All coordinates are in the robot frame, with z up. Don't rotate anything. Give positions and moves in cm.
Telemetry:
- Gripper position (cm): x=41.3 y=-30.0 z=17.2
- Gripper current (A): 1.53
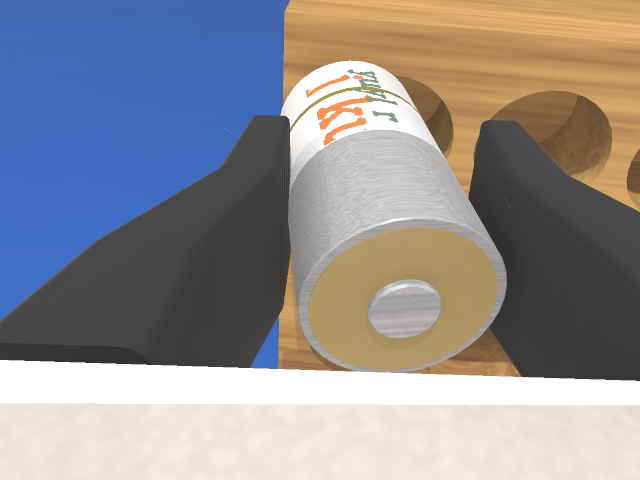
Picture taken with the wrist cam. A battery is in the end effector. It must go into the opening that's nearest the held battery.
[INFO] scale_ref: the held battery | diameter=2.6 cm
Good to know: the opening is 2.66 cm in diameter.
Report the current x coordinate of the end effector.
41.3
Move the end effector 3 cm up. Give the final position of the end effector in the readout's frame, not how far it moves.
x=41.3 y=-30.0 z=20.2
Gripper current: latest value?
1.53 A
